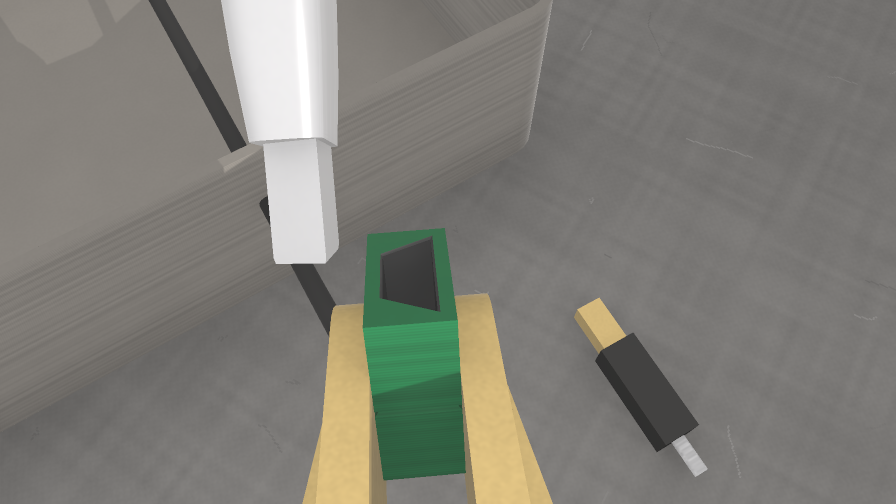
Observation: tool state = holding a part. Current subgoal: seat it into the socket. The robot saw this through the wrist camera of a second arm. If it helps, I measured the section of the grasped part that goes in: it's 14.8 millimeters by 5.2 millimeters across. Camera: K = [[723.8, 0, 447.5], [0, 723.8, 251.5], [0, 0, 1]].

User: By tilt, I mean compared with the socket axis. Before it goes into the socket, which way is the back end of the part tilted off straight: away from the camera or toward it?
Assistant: The back end is tilted 24.8° away from the camera.

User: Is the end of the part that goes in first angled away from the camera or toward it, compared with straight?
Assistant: toward

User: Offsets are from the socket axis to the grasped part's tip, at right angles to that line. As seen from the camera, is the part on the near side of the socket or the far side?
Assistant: near

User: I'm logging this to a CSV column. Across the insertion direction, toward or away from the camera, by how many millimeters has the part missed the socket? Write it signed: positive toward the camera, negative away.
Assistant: 10.0

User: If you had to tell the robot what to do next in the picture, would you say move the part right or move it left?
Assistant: I'd say move it right.

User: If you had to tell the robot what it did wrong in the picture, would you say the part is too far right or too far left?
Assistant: I'd say it's too far left.
